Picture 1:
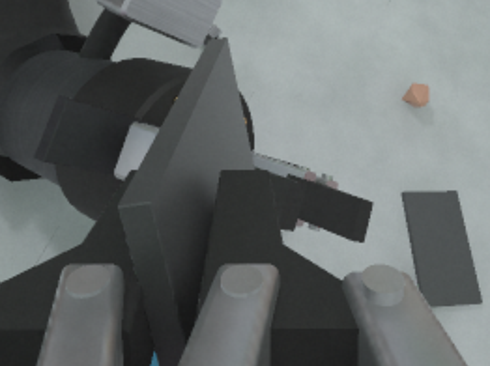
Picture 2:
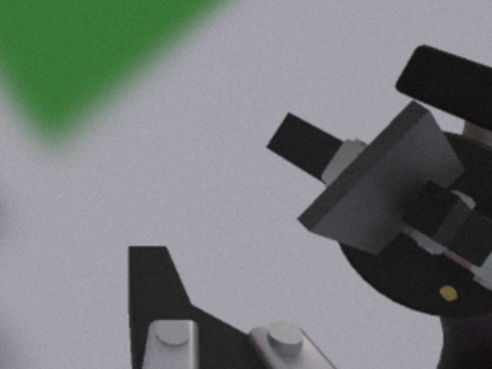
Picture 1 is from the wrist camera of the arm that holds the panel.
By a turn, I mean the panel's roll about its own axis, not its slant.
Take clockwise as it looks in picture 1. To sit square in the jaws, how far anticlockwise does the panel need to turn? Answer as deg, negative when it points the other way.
-10
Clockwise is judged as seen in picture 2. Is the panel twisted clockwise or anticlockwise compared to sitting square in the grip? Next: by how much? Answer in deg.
Clockwise, 10 deg
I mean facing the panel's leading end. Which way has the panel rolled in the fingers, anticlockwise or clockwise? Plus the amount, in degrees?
Clockwise, 10 deg
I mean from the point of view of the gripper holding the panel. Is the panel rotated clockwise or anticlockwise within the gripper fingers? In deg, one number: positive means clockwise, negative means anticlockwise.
-10
